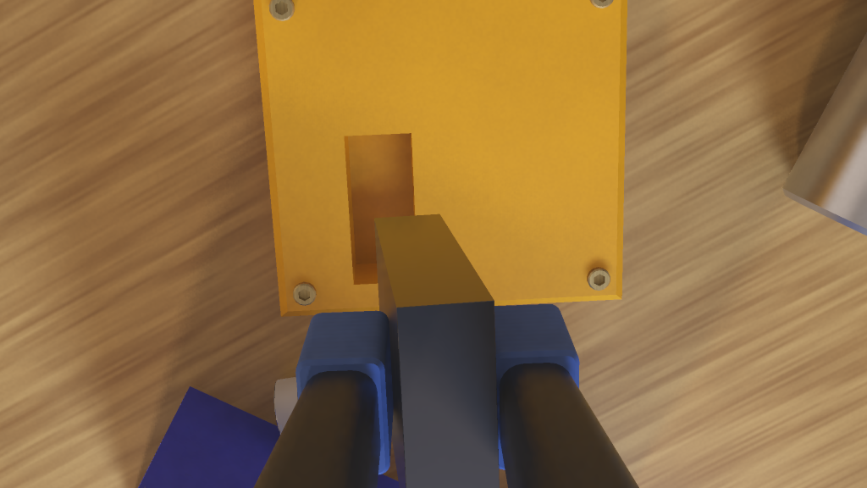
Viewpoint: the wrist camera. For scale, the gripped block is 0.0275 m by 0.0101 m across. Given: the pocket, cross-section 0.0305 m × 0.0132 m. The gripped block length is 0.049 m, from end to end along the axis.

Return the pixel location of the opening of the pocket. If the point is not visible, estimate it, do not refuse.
[381, 210]

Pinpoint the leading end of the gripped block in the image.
[411, 301]

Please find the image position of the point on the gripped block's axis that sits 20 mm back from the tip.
[423, 342]

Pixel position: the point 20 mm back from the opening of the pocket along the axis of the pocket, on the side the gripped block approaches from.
[381, 236]

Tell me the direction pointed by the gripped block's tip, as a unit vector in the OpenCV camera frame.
[-0.11, -0.22, 0.97]

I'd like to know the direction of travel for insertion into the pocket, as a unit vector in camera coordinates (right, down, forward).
[-0.05, -0.27, 0.96]

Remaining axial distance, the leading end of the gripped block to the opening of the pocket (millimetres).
Unclear when looking along the axis: about 37 to 56 mm. A side view would settle it.

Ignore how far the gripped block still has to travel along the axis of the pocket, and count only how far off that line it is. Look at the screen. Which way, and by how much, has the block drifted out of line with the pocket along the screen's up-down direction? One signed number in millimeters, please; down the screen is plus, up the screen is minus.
+5 mm

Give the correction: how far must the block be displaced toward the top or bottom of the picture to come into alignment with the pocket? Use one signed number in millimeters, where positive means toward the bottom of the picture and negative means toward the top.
-5 mm

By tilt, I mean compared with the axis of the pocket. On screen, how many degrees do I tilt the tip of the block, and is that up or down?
2.9°, up

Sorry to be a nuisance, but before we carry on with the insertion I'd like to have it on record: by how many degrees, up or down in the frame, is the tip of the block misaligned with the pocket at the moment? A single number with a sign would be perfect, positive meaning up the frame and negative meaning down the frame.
-2.9°

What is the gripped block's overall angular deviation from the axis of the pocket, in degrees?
4.7
